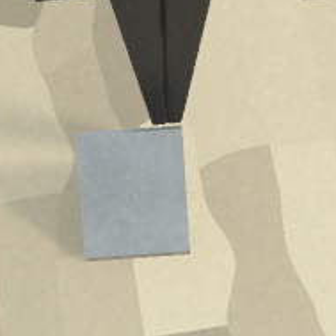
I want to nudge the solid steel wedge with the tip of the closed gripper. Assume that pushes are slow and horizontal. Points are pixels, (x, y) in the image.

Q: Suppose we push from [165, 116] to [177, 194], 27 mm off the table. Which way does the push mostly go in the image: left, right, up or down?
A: down

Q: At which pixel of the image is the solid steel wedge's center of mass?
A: [133, 191]

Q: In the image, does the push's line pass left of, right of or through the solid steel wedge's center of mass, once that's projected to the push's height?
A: Right of it

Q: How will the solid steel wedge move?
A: It slides, and turns clockwise by about 50° (seen from above).
